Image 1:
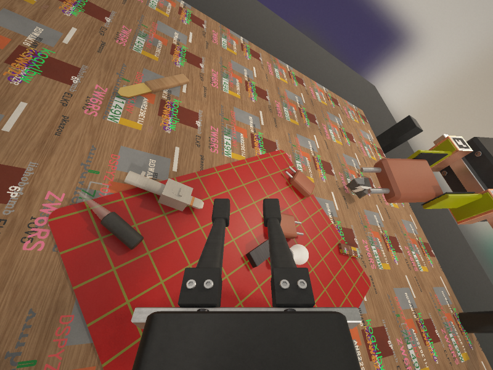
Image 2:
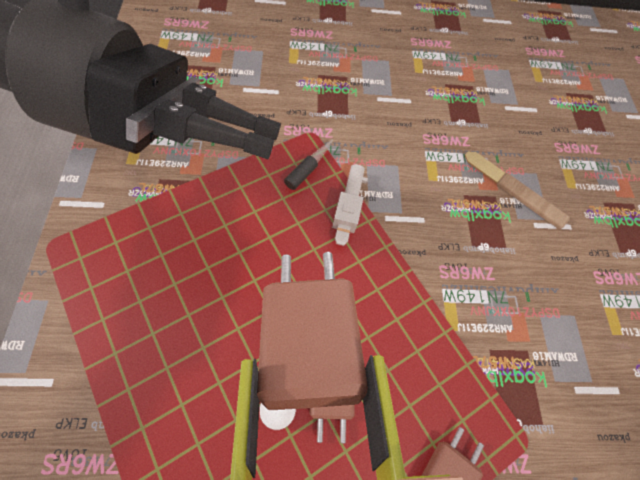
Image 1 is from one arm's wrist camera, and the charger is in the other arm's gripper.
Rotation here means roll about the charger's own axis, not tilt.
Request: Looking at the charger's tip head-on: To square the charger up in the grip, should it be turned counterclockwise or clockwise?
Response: Counterclockwise
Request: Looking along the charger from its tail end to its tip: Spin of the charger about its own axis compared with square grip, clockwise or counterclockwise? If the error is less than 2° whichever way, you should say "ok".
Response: Counterclockwise
